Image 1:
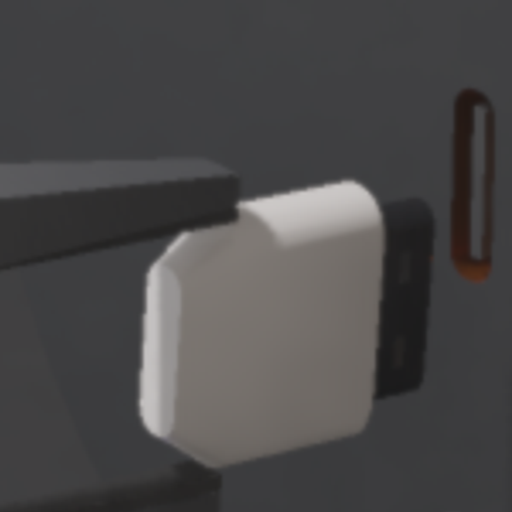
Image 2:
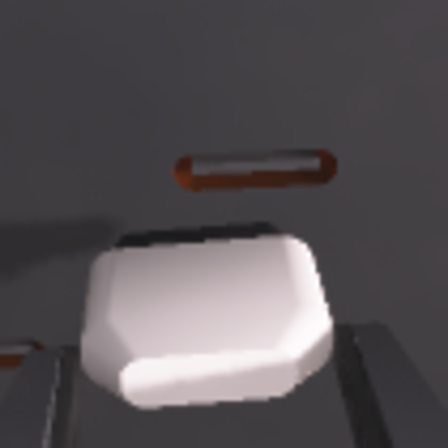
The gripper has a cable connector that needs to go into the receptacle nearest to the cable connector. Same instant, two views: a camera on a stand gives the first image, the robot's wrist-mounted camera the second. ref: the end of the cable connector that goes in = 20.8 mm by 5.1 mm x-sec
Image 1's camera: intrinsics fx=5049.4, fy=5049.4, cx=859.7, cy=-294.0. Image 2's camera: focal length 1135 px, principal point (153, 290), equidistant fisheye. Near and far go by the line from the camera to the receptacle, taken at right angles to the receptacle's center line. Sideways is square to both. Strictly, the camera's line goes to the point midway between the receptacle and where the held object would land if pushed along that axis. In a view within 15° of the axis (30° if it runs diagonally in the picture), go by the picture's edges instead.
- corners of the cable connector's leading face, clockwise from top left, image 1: (407, 191), (438, 207), (423, 397), (393, 379)
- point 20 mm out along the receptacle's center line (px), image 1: (340, 242)
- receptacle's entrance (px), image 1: (472, 185)
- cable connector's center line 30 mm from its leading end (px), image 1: (169, 349)

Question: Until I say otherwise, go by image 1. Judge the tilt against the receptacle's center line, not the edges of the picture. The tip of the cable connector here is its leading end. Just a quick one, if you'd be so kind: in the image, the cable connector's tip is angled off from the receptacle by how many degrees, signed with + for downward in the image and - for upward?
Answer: +9°

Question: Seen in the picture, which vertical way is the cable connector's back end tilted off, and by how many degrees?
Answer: Up, 9°
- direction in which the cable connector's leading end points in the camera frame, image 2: [0.00, -0.46, 0.89]
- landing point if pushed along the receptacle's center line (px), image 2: (200, 191)
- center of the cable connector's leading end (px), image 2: (198, 245)
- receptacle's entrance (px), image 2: (255, 169)
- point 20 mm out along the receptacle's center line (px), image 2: (259, 264)
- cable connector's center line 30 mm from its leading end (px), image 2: (208, 373)
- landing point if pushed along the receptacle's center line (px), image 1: (492, 260)
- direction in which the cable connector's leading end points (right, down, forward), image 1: [0.75, -0.10, 0.66]
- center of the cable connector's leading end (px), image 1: (415, 294)

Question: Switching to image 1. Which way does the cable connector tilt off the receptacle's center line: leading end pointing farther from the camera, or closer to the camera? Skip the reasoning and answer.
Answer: closer

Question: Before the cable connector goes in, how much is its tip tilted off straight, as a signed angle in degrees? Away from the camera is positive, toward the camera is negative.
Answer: -8°

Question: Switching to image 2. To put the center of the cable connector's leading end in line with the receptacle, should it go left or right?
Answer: right

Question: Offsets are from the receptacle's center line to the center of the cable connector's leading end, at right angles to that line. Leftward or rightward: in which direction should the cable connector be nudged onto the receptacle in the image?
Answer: Rightward

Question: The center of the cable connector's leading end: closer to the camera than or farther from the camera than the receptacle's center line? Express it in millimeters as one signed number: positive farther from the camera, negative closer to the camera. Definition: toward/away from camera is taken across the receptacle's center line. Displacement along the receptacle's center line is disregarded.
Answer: 3.4

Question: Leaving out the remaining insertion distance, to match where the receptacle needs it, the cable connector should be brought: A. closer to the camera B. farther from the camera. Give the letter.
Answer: A
